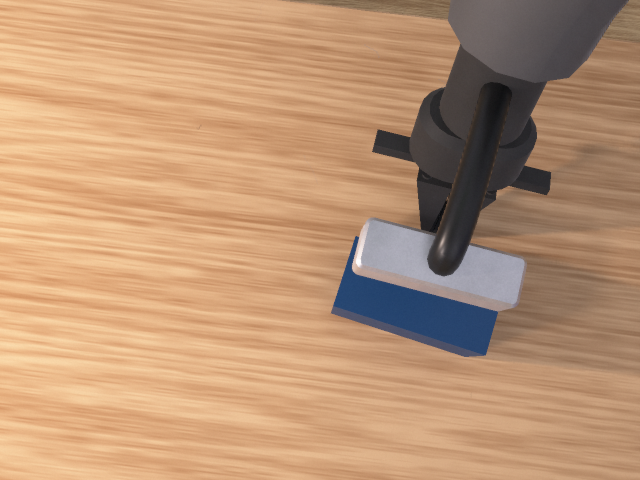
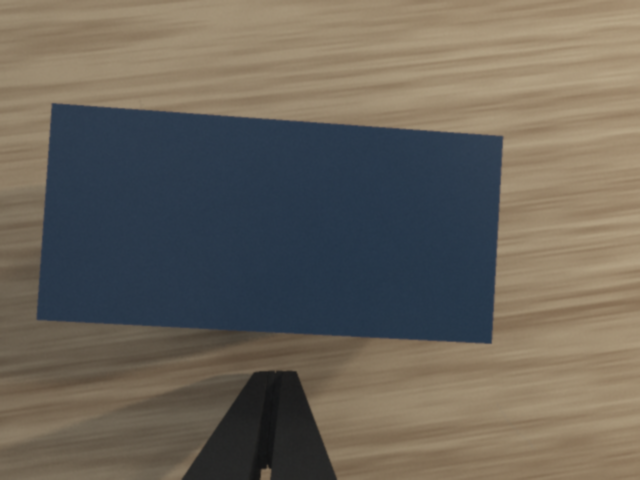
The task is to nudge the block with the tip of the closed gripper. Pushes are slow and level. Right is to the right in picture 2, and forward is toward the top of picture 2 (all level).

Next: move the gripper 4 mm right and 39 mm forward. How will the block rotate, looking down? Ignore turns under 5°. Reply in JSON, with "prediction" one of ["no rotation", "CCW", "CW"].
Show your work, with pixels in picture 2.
The push goes from (275, 376) to (287, 256).
In picture 2, it goes mostly up.
The center of mass is at (284, 230). Projected to the push's height, it's at (288, 233).
The push's line passes through the center of mass.
Pushing up, through the center of mass, slides it with almost no turn.
Answer: {"prediction": "no rotation"}

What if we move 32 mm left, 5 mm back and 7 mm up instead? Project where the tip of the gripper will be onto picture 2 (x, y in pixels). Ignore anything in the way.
(169, 402)

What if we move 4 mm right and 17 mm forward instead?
(289, 323)
